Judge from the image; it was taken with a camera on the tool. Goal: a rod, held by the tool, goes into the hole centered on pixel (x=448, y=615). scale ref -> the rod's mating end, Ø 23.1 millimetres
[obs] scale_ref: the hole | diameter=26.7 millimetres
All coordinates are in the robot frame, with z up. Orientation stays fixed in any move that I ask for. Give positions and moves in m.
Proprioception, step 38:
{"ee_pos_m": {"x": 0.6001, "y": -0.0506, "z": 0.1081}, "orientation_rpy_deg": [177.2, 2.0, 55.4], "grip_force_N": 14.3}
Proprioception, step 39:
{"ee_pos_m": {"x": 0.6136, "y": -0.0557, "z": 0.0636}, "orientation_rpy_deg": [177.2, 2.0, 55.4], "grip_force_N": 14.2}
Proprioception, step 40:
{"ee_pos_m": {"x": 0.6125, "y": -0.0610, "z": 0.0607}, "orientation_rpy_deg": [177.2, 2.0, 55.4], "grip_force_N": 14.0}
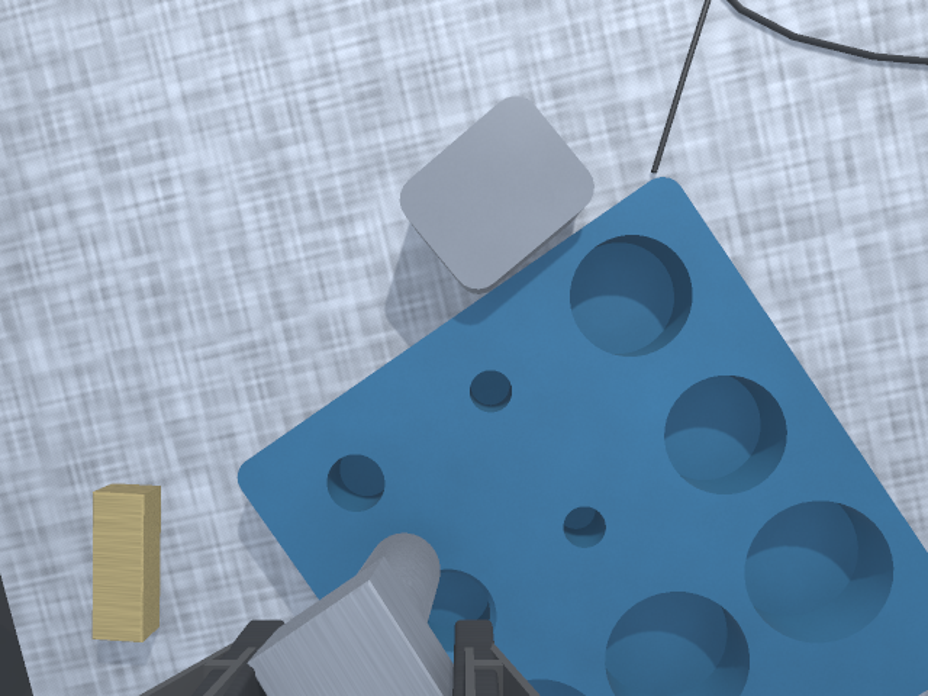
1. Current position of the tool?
{"x": 0.6125, "y": -0.0610, "z": 0.0607}
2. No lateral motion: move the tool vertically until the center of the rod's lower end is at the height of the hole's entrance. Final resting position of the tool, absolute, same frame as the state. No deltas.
{"x": 0.6125, "y": -0.0610, "z": 0.0594}
